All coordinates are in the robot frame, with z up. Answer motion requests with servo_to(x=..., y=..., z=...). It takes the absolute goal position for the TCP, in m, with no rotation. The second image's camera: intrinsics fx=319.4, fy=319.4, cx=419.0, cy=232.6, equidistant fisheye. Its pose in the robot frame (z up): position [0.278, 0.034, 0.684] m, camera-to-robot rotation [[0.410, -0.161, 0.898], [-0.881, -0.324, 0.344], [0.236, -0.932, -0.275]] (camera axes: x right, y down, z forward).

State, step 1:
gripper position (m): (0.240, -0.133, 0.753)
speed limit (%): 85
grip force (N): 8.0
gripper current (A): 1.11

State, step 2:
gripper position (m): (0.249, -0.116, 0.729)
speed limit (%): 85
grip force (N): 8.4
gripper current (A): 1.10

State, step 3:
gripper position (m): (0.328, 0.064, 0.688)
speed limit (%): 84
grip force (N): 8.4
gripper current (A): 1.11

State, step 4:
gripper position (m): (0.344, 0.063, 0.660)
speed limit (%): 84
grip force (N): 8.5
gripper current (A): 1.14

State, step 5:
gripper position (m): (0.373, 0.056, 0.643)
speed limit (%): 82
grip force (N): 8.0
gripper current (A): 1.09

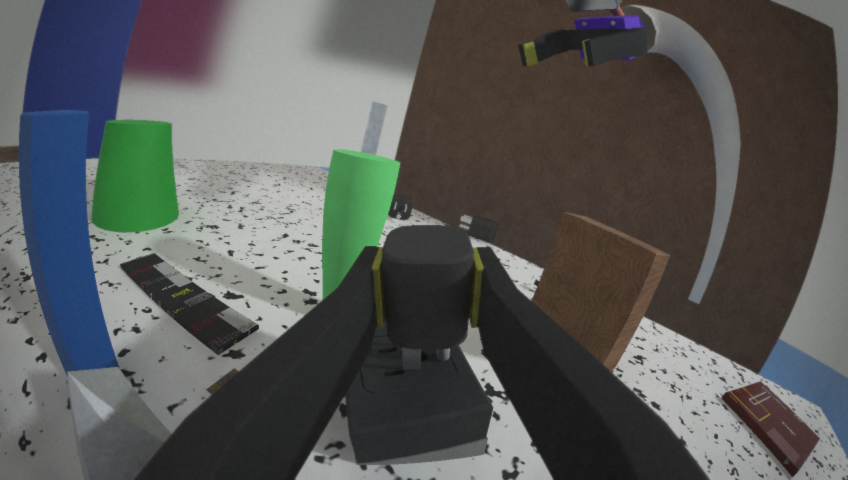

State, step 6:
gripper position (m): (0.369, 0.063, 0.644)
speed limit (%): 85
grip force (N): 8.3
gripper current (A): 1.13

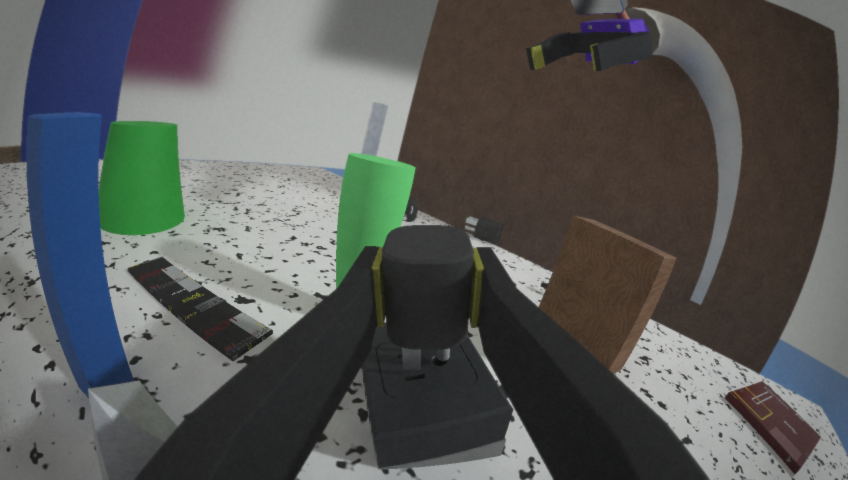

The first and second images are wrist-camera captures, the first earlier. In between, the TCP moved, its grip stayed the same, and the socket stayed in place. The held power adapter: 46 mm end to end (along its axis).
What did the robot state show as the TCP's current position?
(0.369, 0.063, 0.644)
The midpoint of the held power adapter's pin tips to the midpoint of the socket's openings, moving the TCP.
servo_to(x=0.369, y=0.063, z=0.641)
